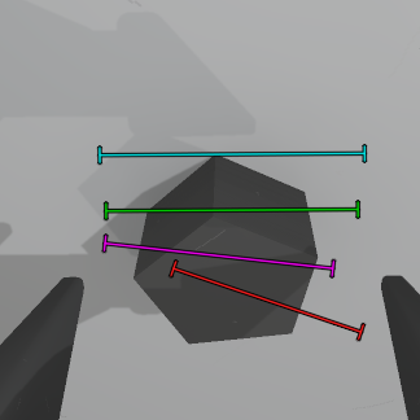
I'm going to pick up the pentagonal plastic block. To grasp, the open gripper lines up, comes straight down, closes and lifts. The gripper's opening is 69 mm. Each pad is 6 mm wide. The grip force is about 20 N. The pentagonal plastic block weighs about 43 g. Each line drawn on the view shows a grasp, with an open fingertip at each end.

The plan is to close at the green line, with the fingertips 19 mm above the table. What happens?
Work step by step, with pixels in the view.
Open fingertips: (106, 210) and (357, 209)
Way in: clear.
The fingers overlap it by 9 mm from their tips.
They meet a corner or a slope.
That's too steep for friction to hold.
Answer: It slips out as the fingers close.
